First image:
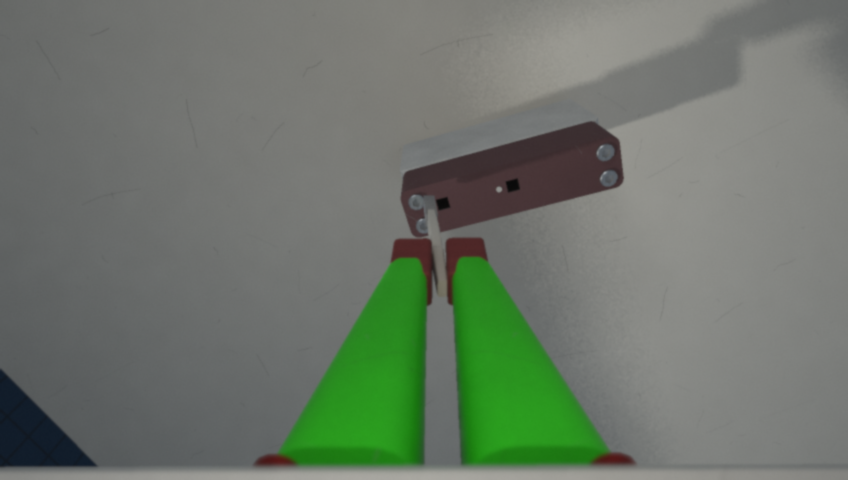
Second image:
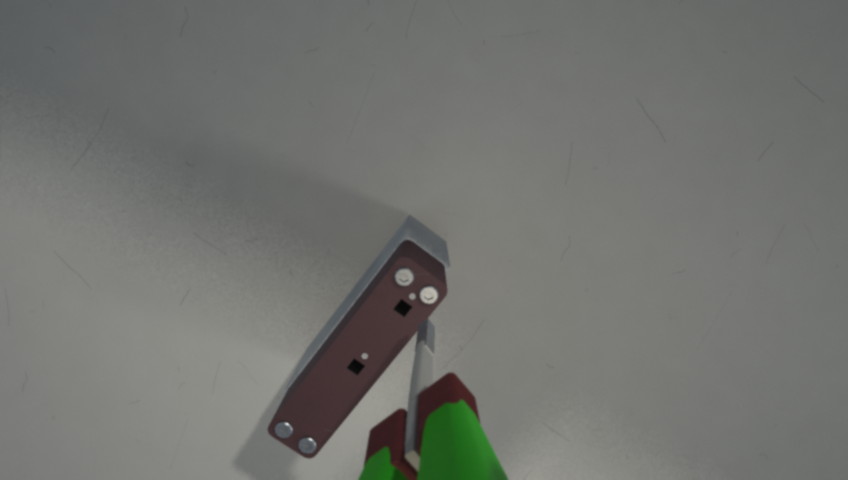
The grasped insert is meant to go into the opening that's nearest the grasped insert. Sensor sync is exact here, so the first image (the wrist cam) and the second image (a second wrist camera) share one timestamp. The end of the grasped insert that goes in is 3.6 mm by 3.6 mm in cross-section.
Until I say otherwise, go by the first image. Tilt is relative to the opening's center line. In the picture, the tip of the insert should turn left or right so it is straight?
right
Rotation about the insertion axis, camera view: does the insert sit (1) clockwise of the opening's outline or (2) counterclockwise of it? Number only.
1
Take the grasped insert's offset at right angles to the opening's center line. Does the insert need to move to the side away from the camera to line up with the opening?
Yes
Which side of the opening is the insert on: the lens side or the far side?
the lens side
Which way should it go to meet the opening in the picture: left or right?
Right
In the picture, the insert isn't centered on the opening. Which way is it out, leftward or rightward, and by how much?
Leftward, 4.9 mm
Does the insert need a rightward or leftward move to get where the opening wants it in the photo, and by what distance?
Rightward, 4.9 mm
